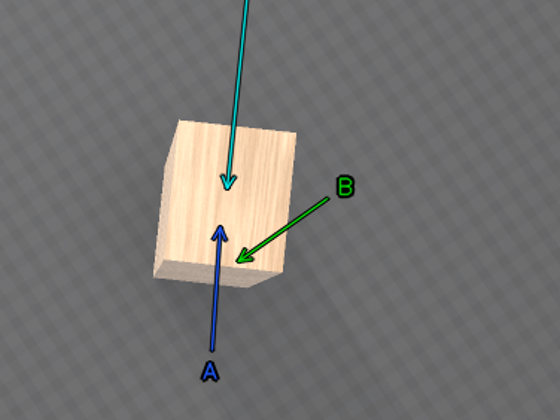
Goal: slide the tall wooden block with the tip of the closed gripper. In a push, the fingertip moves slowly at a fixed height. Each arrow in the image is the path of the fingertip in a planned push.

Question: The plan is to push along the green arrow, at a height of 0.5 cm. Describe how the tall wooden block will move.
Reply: It slides, and turns clockwise by about 20° (seen from above).
